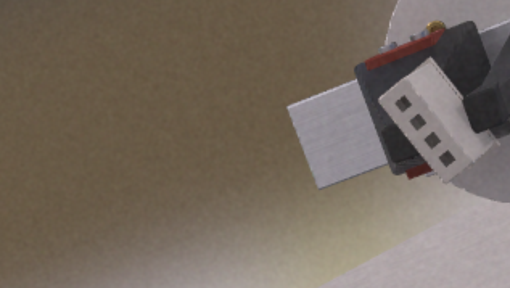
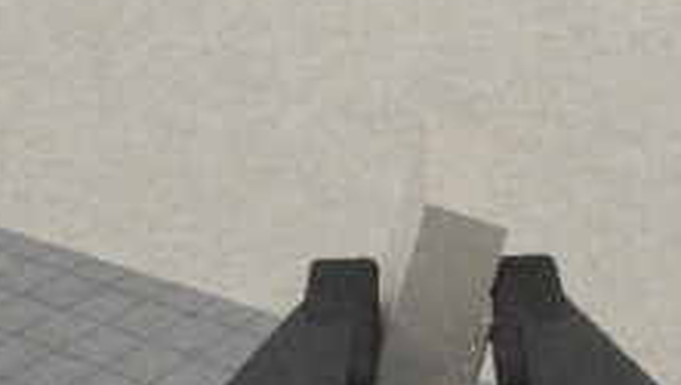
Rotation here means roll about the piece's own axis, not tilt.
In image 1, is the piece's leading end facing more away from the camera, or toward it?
toward

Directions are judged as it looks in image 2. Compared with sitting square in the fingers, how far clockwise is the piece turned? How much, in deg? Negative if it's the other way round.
19
